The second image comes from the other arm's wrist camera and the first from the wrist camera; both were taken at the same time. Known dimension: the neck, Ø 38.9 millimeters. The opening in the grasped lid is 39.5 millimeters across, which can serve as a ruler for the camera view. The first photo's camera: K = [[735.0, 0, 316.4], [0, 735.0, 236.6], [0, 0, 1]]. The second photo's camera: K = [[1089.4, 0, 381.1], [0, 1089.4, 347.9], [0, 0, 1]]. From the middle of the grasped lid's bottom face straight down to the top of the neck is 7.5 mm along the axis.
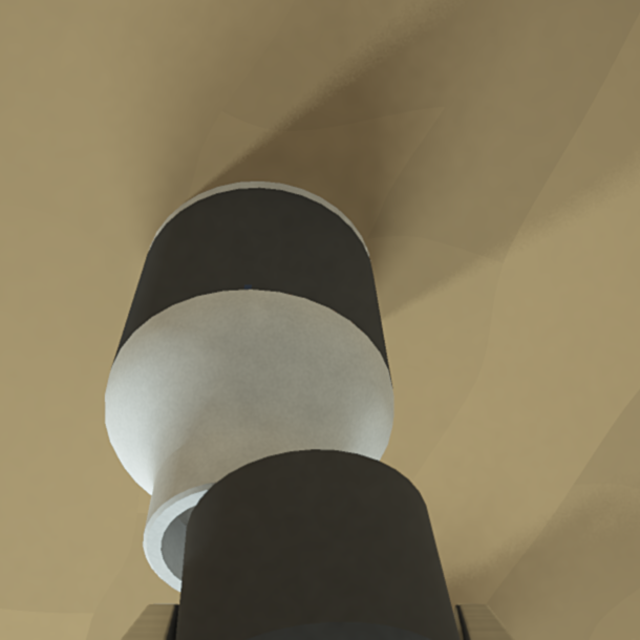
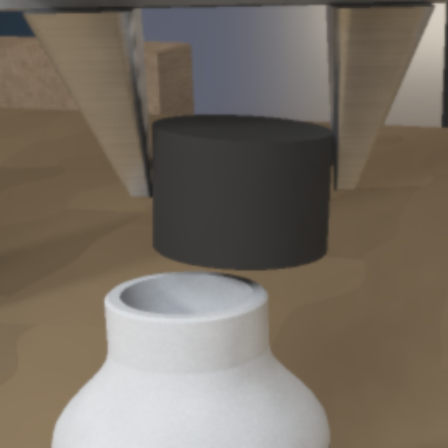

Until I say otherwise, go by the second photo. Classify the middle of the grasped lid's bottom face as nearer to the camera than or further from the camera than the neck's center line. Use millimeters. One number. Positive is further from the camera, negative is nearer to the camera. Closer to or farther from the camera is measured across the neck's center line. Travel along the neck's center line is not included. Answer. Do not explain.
13.5

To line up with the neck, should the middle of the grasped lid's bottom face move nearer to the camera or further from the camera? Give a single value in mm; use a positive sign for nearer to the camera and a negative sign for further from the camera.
13.5

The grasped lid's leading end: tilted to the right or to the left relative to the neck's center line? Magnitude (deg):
Left, 3°

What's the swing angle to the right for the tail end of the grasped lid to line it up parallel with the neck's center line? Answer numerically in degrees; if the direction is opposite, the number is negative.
-3

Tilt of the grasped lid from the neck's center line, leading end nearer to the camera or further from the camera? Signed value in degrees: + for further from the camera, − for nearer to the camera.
-1

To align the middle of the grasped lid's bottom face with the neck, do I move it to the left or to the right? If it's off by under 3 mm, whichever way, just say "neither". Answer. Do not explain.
Left

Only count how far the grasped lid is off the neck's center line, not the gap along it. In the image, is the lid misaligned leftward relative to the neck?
No

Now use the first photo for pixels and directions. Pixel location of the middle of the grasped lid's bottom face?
(308, 535)

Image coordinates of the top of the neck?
(242, 550)

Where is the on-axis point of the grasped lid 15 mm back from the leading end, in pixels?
(314, 614)

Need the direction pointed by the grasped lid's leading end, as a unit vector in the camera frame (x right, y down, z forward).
[-0.08, -0.50, 0.86]

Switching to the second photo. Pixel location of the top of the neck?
(187, 293)

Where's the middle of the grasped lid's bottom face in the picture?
(240, 247)

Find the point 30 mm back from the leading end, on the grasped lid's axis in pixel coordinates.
(243, 127)

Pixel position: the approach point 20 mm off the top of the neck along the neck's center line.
(183, 212)

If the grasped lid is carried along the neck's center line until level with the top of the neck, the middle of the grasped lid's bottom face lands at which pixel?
(241, 275)

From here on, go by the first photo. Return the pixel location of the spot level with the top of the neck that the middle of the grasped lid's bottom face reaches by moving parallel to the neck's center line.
(307, 501)

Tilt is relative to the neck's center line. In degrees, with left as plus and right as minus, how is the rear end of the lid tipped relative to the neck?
-3°

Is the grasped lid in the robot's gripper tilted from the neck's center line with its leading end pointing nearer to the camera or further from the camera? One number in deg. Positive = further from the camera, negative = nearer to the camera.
1
